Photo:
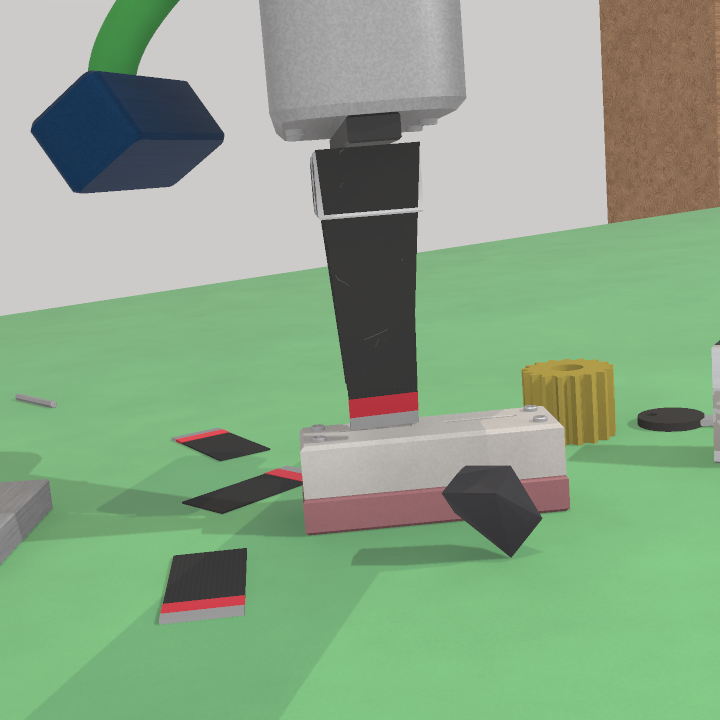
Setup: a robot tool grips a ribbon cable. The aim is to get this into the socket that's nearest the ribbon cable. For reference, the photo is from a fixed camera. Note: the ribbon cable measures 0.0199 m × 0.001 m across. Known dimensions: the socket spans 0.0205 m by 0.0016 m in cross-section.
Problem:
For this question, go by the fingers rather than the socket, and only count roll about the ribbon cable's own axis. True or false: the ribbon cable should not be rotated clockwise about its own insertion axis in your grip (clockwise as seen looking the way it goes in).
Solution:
False
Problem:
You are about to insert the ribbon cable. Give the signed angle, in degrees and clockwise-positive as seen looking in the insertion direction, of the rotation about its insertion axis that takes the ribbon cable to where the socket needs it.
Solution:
+4°
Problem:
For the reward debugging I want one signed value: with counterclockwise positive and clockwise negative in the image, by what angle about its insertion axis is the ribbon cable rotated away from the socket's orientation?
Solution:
4°
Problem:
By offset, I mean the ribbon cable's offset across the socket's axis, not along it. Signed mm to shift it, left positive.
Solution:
2.7 mm
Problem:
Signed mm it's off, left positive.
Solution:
-2.7 mm
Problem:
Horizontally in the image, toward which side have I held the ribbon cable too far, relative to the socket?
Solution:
The right.
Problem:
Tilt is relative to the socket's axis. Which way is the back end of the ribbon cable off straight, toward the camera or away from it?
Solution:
Toward the camera, by 17°.
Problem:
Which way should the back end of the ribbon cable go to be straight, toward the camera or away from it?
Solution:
Away from the camera, by 17°.
